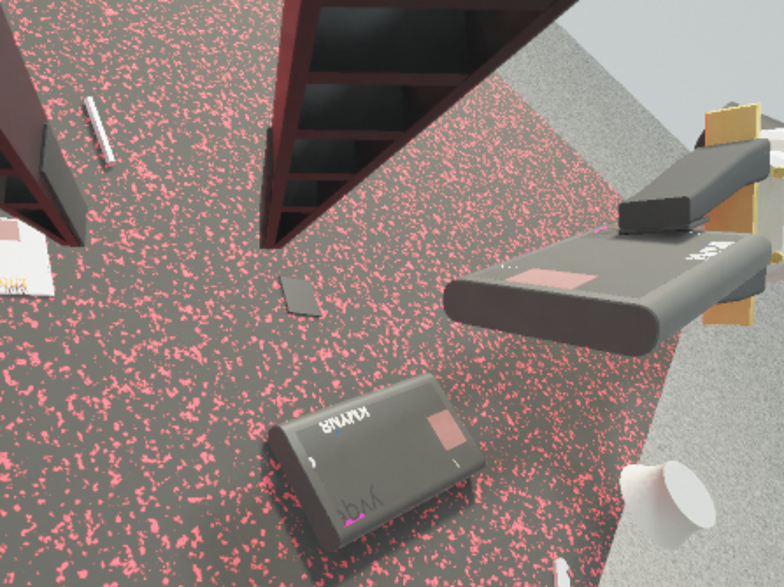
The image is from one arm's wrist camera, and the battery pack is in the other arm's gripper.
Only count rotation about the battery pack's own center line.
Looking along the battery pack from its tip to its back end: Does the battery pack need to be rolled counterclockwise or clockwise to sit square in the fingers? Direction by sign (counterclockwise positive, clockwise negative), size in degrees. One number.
+8
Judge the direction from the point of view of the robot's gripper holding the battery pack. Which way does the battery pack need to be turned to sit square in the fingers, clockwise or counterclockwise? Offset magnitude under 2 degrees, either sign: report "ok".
Clockwise
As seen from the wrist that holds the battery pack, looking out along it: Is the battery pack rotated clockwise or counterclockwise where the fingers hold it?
Counterclockwise
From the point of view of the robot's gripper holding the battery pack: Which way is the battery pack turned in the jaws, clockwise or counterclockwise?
Counterclockwise
